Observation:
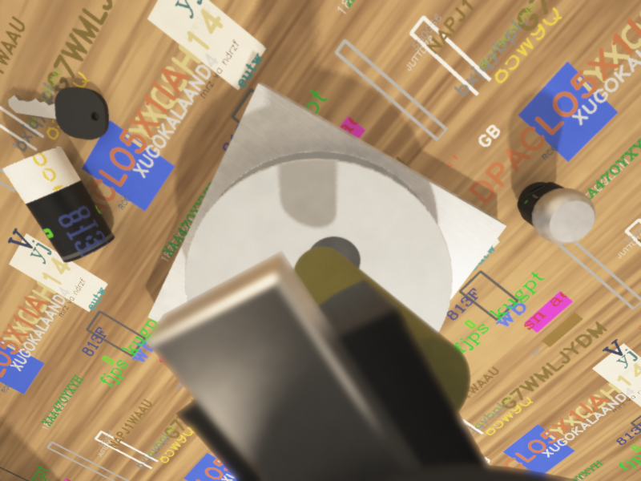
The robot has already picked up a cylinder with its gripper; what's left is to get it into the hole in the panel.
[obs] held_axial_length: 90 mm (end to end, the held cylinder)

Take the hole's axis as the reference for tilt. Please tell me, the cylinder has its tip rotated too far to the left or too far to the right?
Too far to the left.
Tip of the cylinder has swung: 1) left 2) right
1
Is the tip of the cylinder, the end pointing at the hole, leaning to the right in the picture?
No
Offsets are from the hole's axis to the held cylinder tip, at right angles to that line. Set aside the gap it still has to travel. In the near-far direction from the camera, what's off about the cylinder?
It's too near the camera.
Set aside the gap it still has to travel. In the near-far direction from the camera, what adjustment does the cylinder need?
Move it farther from the camera.
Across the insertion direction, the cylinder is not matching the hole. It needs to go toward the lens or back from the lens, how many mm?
Back from the lens, 3.8 mm.
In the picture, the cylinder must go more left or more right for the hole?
More right
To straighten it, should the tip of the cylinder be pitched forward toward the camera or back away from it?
The tip should be pitched forward toward the camera.
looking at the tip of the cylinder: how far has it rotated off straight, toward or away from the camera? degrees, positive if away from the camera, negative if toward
+10°
